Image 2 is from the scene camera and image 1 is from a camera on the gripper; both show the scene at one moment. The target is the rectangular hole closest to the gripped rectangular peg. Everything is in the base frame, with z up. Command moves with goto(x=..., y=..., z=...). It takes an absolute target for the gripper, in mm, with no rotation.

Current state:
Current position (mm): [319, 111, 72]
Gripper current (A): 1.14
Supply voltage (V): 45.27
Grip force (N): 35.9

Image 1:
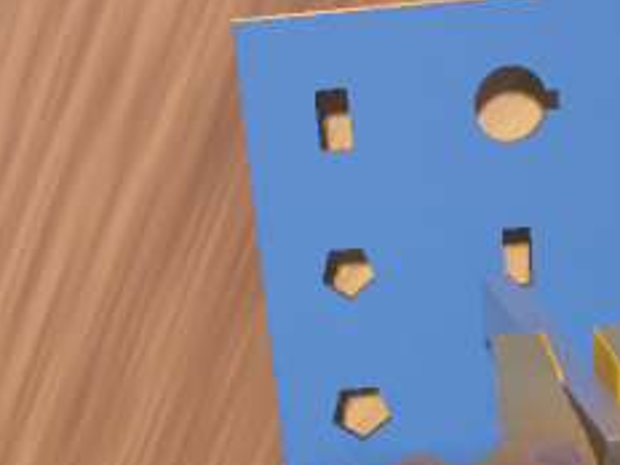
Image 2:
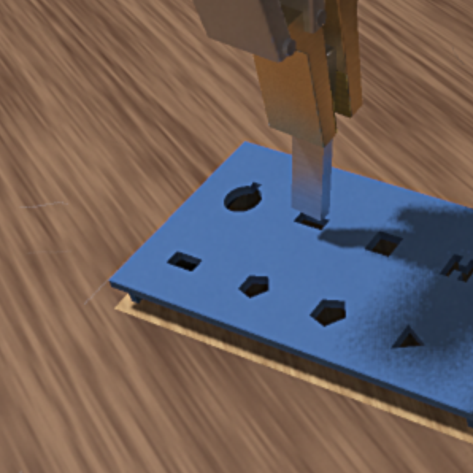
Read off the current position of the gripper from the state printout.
[319, 111, 72]
